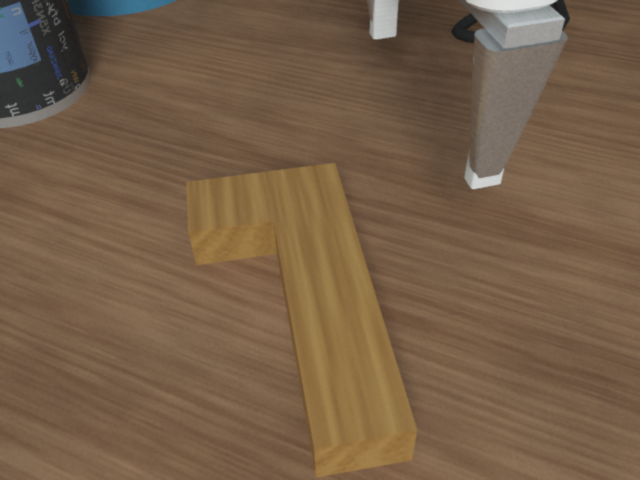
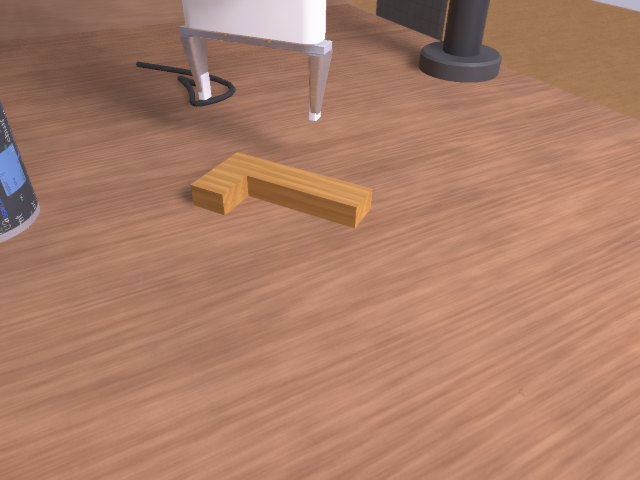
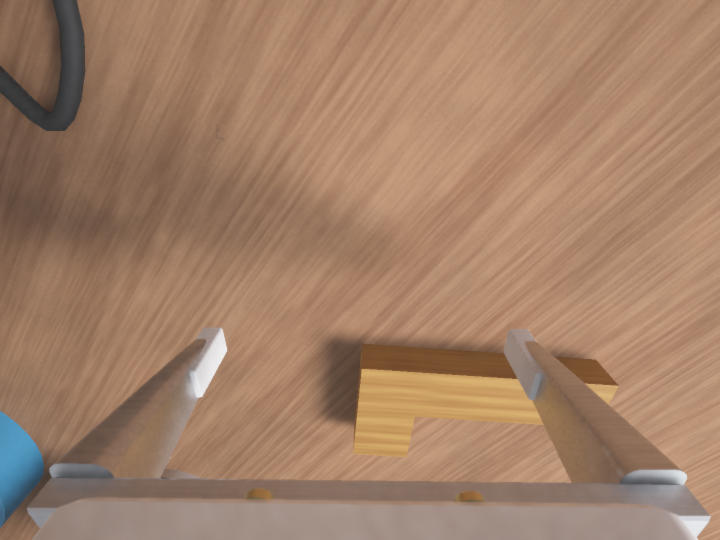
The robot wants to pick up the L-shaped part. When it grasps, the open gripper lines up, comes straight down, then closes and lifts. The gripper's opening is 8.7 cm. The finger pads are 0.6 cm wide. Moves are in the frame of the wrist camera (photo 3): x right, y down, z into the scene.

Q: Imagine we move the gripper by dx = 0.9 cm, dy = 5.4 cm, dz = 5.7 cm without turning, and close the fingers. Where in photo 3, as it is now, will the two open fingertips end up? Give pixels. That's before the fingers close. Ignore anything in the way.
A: [290, 428] and [473, 430]

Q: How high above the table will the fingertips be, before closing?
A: 1.1 cm

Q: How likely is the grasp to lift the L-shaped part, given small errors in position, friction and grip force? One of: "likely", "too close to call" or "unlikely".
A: likely
